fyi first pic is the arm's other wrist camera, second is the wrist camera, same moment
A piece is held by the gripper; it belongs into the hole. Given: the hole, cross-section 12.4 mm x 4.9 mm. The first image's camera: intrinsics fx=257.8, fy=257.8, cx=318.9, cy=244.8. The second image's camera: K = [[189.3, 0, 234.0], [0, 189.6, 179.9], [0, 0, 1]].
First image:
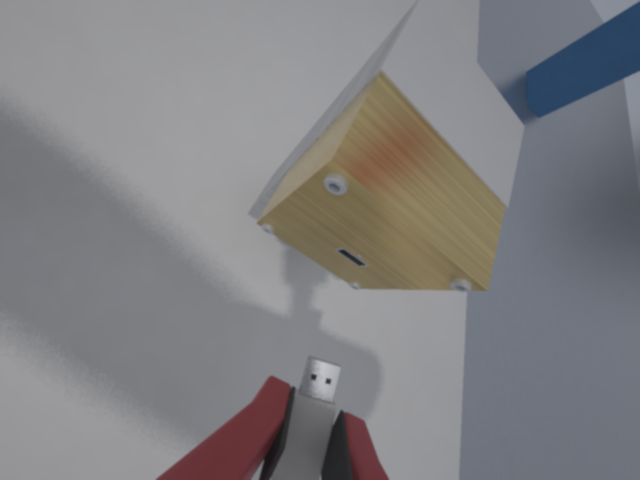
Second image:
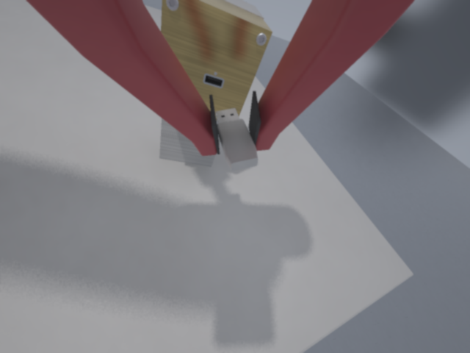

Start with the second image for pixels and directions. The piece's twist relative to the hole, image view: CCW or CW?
CCW
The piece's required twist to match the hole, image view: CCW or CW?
CW
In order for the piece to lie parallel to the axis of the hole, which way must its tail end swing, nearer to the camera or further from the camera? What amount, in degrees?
5° nearer
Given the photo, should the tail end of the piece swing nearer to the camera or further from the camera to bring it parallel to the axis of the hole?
Nearer
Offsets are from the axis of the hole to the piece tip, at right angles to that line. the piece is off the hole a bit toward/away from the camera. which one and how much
away, 1.3 mm
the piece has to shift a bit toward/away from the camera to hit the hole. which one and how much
toward, 1.3 mm
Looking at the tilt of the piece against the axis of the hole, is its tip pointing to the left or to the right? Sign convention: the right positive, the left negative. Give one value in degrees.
-9
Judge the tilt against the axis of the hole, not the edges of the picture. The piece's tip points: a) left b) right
a
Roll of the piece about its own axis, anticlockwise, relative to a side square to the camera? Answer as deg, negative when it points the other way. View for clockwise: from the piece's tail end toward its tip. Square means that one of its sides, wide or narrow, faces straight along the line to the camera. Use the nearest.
-14
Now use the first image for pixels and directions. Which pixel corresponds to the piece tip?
(324, 360)
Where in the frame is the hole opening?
(351, 257)
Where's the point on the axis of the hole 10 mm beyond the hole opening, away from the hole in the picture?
(342, 279)
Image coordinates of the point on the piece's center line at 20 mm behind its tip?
(308, 422)
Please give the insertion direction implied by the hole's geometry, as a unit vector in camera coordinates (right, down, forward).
[0.42, -0.83, 0.36]
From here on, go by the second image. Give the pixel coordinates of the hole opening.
(213, 81)
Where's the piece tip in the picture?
(225, 112)
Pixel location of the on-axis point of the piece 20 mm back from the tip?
(233, 135)
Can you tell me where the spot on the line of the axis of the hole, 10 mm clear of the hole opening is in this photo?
(213, 87)
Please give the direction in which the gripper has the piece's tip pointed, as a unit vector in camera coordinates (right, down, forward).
[-0.25, -0.80, 0.54]
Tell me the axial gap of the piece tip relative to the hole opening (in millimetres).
39.9
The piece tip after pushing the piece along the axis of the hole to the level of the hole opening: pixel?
(222, 82)
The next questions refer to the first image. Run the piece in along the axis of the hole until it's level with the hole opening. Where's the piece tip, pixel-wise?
(364, 265)
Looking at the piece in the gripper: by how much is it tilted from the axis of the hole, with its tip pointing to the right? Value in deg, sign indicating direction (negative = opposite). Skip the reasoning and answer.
-8
